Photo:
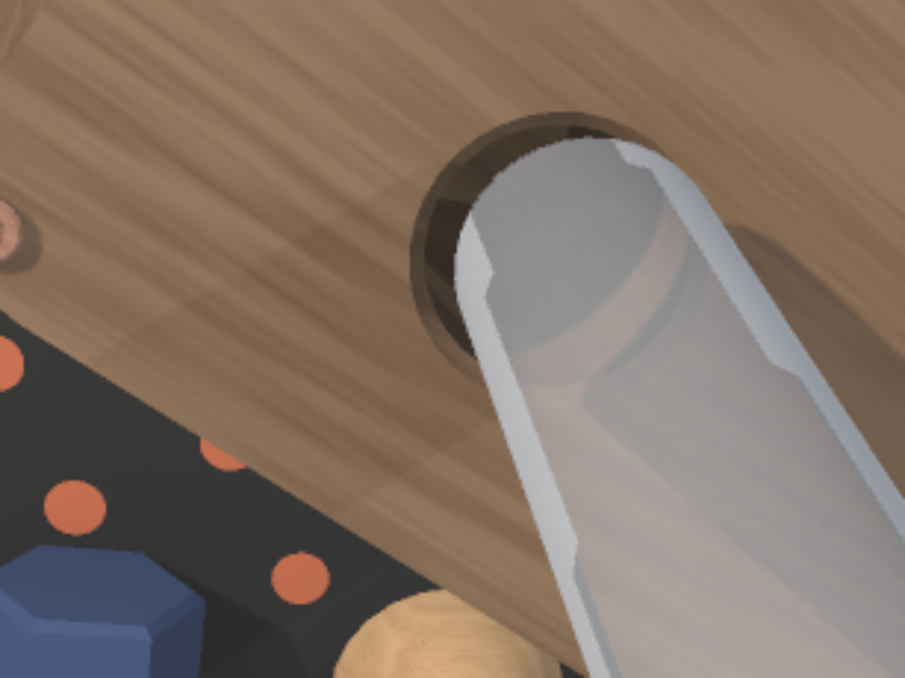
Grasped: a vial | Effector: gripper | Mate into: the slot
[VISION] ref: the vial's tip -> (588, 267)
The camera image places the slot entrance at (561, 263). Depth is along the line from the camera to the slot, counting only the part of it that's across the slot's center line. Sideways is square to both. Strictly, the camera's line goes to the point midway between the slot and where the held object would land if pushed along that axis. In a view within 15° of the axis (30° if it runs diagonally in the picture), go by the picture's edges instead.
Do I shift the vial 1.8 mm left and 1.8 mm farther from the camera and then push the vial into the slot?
Yes. It's already straight, so go ahead.
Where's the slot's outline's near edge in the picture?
(495, 147)
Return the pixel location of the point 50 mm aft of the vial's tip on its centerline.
(723, 538)
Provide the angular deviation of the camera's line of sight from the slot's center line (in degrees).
20.3°
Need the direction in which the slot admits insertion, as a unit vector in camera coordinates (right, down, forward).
[-0.28, -0.49, 0.83]
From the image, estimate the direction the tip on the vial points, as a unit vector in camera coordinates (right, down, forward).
[-0.26, -0.52, 0.81]
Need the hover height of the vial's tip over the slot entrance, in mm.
8.8 mm
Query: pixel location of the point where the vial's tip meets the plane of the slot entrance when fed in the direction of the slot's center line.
(569, 234)
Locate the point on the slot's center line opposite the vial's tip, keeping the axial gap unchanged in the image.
(580, 297)
